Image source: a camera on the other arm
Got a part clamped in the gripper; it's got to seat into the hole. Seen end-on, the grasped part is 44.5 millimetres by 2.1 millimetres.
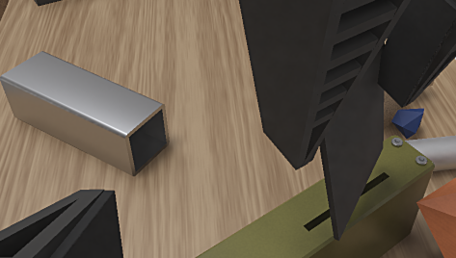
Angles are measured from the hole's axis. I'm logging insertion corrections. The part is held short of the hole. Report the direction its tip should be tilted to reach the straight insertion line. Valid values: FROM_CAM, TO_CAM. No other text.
TO_CAM

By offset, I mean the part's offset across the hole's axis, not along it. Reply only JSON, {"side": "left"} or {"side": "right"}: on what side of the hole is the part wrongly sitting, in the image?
{"side": "right"}

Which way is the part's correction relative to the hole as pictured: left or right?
Left

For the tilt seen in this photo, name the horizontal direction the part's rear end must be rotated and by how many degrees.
Right, 8°

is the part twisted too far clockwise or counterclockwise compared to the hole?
counterclockwise

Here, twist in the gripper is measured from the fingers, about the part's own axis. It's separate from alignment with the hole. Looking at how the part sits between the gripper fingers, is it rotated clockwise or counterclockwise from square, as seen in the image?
Counterclockwise

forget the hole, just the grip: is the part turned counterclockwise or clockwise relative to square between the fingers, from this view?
counterclockwise
